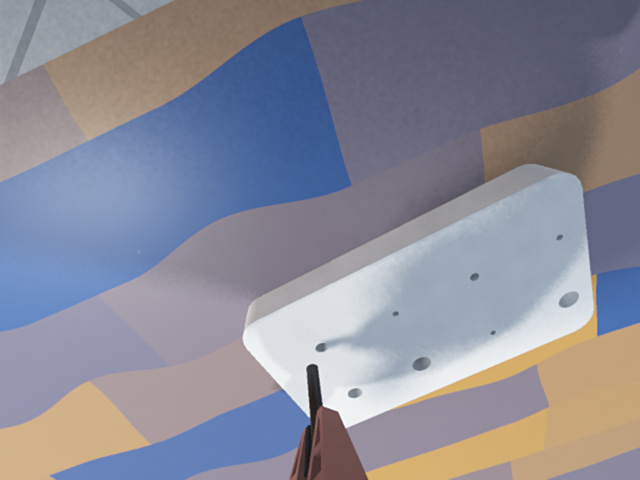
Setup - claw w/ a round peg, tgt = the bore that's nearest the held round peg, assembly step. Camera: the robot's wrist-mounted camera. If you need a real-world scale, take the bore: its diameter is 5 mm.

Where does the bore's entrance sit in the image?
[321, 348]
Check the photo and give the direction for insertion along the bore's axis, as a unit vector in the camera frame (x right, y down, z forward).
[-0.10, -0.43, 0.90]
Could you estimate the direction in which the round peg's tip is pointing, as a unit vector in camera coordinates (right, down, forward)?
[-0.11, -0.46, 0.88]
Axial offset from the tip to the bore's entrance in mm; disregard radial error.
8.5 mm
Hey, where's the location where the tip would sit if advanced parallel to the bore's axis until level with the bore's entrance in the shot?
[310, 349]
